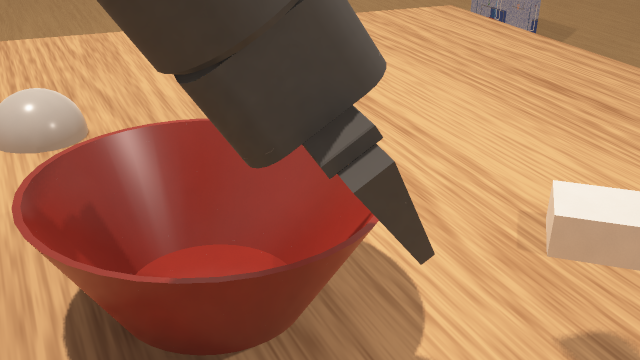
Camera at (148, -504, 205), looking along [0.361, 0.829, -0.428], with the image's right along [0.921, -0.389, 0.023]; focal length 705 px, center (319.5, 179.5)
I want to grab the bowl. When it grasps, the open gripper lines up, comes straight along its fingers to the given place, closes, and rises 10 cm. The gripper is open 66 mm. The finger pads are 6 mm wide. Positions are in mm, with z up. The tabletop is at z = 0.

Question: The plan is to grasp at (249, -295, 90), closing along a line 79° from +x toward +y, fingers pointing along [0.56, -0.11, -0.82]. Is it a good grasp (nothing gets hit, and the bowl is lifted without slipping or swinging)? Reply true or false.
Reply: false
